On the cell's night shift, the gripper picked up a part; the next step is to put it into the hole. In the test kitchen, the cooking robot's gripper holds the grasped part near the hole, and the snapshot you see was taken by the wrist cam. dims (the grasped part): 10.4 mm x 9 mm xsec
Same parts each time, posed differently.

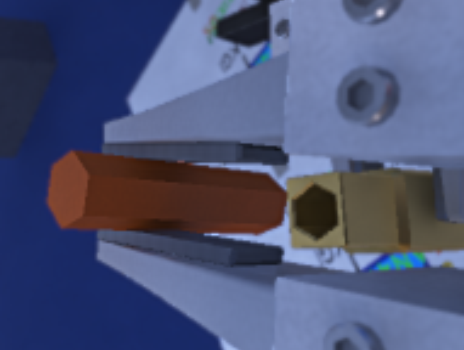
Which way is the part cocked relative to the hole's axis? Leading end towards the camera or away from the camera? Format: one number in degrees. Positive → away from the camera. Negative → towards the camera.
0

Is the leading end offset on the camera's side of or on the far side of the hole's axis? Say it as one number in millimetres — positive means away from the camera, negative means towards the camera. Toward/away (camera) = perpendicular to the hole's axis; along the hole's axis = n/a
-7.1

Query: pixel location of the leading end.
(263, 204)

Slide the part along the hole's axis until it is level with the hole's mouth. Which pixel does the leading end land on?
(347, 206)

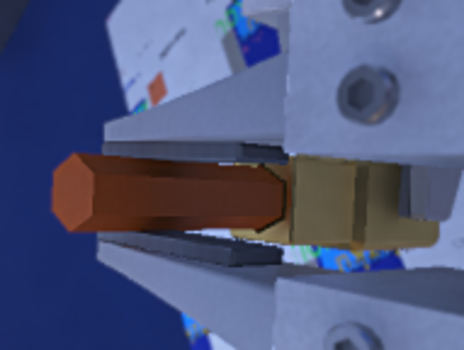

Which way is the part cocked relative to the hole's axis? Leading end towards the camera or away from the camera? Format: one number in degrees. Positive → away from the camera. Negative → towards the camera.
0

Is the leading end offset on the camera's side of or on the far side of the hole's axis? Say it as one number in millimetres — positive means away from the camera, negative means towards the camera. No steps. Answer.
0.0

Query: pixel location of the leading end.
(259, 198)

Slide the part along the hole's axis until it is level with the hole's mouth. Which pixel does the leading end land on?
(260, 198)

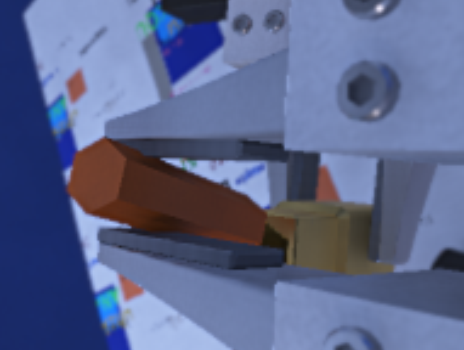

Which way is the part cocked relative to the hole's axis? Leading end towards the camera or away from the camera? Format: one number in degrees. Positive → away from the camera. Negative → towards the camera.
3

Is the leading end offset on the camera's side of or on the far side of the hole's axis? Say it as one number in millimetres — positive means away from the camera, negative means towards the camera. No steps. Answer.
-1.0

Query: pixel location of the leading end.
(240, 224)

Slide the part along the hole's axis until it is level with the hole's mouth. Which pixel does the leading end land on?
(262, 222)

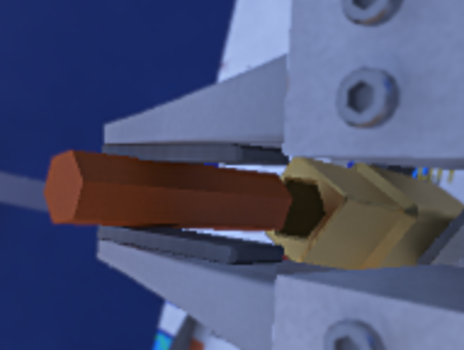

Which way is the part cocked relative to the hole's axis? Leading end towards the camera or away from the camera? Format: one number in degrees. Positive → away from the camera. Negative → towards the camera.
-4

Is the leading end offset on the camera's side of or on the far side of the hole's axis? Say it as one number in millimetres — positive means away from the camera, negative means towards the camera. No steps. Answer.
1.4

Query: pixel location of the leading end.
(267, 202)

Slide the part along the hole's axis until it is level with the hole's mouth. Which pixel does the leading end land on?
(288, 206)

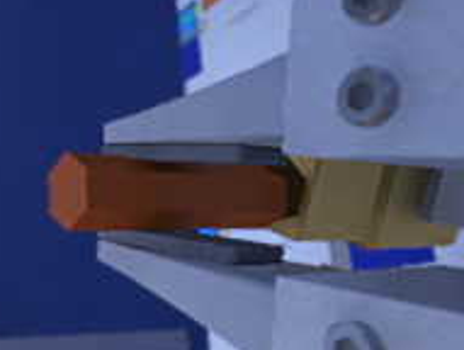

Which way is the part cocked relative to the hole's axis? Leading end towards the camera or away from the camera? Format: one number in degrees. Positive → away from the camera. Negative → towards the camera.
0

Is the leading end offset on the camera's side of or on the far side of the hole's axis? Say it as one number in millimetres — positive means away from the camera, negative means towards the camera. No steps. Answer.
1.9

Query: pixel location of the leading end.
(263, 197)

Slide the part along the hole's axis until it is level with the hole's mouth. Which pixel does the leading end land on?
(267, 197)

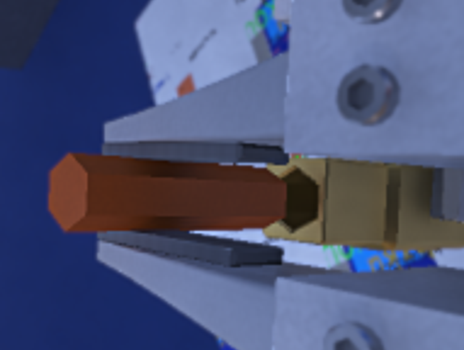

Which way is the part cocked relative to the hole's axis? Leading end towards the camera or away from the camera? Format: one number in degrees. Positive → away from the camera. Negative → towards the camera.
0

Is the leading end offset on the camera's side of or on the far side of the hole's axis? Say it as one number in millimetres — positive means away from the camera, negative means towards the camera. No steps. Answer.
0.0

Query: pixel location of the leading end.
(263, 198)

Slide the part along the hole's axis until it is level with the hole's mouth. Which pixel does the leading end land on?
(292, 199)

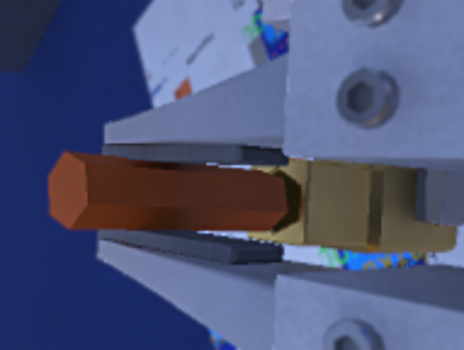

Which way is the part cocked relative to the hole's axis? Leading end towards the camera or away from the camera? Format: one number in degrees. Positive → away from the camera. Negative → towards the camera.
0

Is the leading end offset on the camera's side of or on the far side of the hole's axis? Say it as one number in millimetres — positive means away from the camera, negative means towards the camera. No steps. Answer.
-1.8

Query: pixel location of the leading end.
(263, 200)

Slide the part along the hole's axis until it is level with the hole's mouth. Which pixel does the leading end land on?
(284, 201)

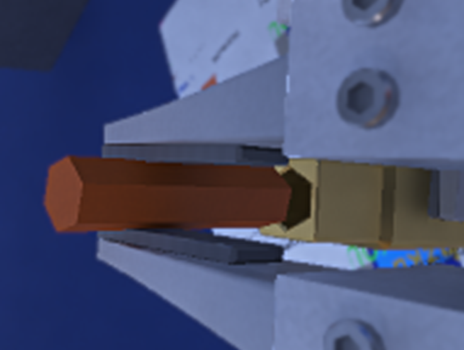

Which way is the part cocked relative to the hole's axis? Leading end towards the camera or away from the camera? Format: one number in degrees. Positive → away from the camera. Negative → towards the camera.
0

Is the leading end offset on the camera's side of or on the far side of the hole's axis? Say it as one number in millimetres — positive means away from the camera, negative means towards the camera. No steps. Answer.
-3.8

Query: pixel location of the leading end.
(266, 197)

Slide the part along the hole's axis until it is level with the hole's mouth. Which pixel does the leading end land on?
(305, 198)
